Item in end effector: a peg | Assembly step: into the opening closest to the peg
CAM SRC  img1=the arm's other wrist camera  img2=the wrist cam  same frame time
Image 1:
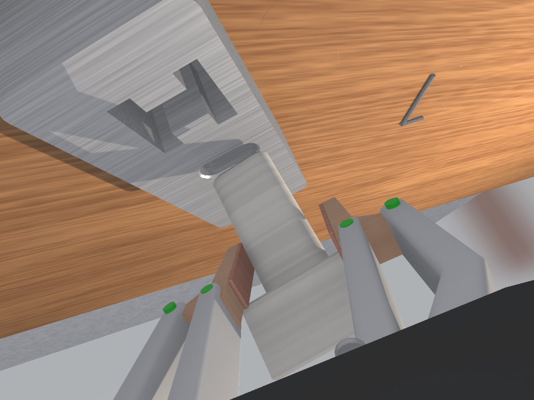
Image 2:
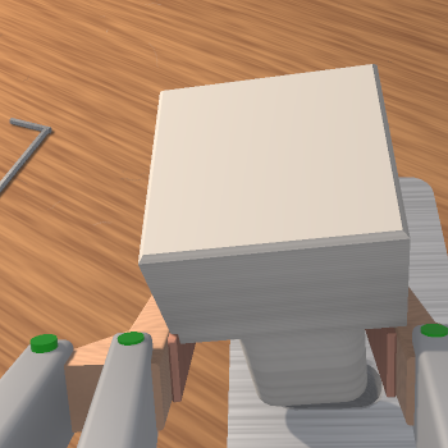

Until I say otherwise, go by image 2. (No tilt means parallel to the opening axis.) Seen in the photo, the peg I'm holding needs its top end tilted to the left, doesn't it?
No
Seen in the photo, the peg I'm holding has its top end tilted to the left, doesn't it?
Yes
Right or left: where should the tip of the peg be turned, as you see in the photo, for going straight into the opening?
left
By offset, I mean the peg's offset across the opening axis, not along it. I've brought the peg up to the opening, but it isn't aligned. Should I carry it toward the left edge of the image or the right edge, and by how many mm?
The right edge, 4.1 mm
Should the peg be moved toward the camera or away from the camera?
away from the camera
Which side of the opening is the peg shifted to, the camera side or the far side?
The camera side, 5.5 mm.
